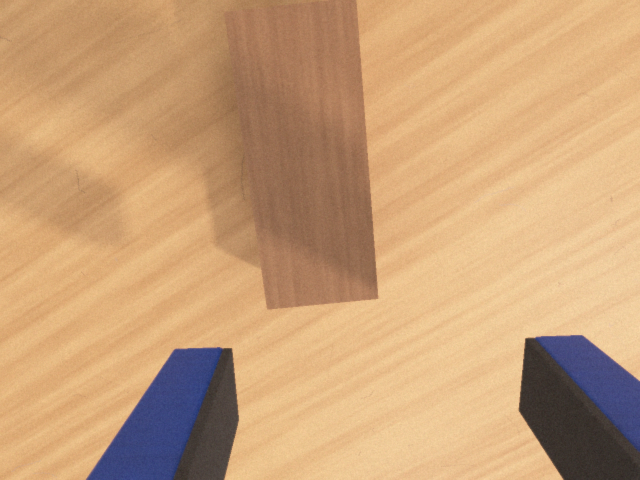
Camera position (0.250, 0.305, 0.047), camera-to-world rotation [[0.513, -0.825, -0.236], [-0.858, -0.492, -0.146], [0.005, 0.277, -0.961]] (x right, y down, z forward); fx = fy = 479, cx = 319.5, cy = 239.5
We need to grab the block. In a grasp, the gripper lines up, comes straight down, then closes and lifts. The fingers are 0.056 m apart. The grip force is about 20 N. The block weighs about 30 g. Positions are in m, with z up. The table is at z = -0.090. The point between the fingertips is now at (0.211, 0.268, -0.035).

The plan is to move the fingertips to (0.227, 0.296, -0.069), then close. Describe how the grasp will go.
It's held firmly, and lifts cleanly.

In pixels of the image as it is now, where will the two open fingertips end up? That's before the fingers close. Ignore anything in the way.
(189, 208) and (415, 200)

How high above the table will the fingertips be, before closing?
0.021 m

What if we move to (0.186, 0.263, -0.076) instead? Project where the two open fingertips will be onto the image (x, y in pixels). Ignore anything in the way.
(235, 375) and (426, 368)

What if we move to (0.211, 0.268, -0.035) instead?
(238, 380) and (523, 371)

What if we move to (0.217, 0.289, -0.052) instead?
(179, 276) and (434, 267)

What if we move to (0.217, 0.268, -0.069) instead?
(269, 292) and (484, 284)
